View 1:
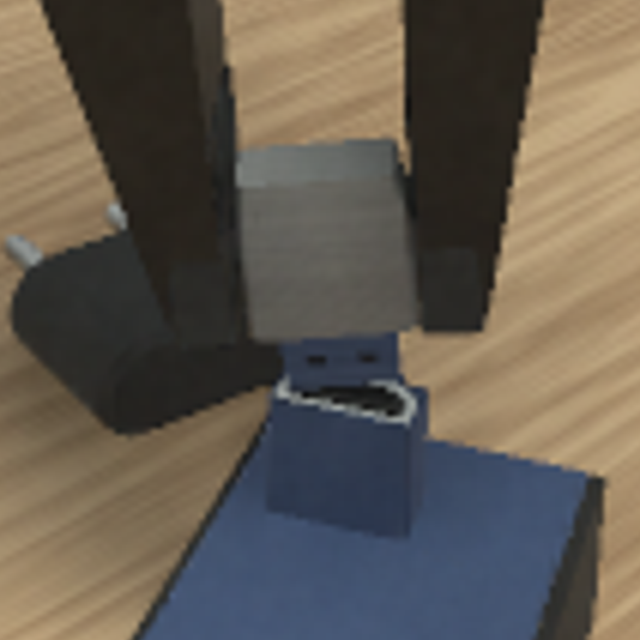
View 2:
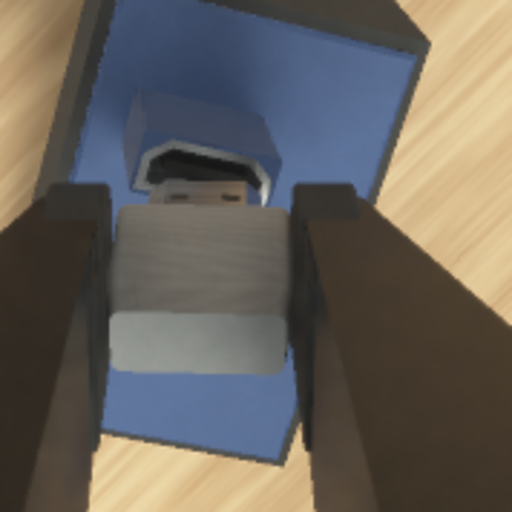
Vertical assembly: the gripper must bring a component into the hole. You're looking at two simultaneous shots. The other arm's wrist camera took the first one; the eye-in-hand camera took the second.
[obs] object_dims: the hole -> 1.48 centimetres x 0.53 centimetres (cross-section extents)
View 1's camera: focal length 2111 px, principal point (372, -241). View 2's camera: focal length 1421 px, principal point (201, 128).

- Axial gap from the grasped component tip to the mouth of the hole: 3 mm
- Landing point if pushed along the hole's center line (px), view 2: (202, 184)
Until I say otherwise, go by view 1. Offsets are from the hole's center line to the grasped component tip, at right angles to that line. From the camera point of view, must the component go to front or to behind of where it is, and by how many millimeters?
To behind, 1 mm
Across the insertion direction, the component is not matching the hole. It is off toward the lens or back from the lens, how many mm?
Toward the lens, 1 mm.
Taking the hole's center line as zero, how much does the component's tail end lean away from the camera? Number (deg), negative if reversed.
-7
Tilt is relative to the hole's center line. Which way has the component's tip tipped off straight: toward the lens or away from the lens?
Away from the lens, by 7°.
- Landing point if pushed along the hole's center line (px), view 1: (345, 399)
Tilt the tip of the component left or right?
Left
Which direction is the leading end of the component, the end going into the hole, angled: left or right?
right
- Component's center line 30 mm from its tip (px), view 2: (197, 338)
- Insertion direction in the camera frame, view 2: [-0.11, -0.36, 0.93]
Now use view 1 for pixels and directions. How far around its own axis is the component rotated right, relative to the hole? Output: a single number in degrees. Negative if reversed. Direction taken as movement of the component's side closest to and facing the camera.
16
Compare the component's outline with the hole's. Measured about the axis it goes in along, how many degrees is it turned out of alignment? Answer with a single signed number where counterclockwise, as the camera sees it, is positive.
+16 degrees
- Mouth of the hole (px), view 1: (348, 393)
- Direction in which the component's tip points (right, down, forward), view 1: [0.11, 0.91, 0.40]
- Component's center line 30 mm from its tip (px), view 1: (317, 168)
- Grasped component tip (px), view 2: (205, 195)
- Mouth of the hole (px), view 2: (205, 175)
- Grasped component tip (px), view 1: (346, 375)
